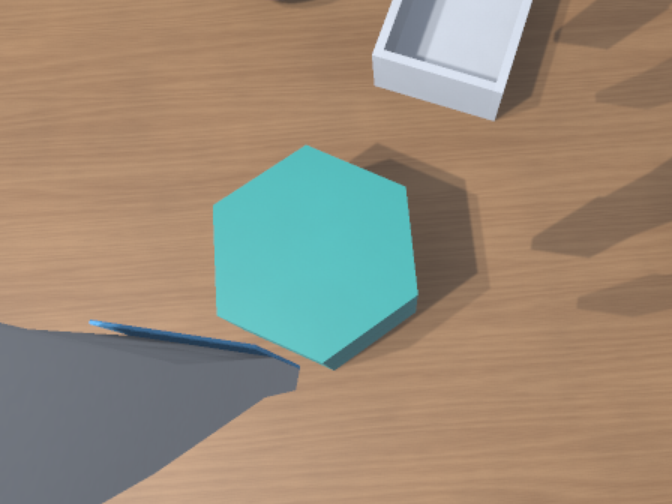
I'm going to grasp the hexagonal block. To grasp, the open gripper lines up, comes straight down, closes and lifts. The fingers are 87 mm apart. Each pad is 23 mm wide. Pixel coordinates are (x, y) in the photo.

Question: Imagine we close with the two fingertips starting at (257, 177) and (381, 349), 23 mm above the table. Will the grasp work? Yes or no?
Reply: Yes
